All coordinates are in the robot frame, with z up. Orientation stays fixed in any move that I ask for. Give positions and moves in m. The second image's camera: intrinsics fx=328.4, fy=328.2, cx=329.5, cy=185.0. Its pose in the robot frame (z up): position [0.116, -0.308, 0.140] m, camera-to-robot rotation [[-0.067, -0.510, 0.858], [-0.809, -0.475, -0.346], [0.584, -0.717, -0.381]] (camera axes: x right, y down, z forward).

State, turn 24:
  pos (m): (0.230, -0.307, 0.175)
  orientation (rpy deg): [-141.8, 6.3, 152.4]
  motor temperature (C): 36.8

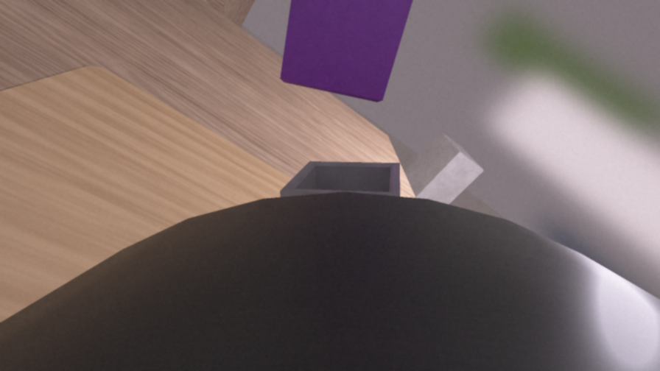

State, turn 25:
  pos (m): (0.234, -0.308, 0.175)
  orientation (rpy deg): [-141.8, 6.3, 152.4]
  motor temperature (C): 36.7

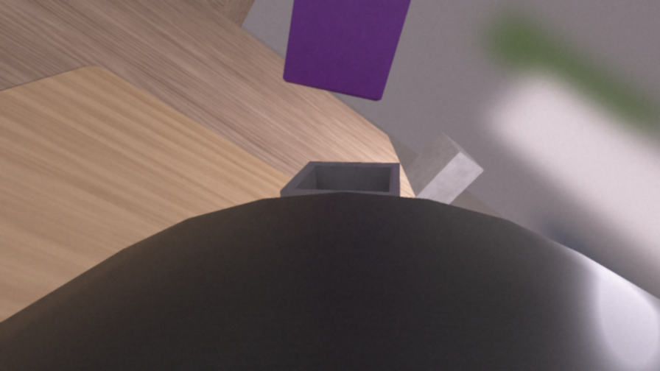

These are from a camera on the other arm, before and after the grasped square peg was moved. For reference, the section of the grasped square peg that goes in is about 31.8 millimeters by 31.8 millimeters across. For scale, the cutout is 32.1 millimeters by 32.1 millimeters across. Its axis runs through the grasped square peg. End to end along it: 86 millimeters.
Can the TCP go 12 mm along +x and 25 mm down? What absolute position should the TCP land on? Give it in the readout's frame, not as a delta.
(0.246, -0.308, 0.150)
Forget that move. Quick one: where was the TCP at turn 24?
(0.230, -0.307, 0.175)
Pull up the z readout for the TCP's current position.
0.175
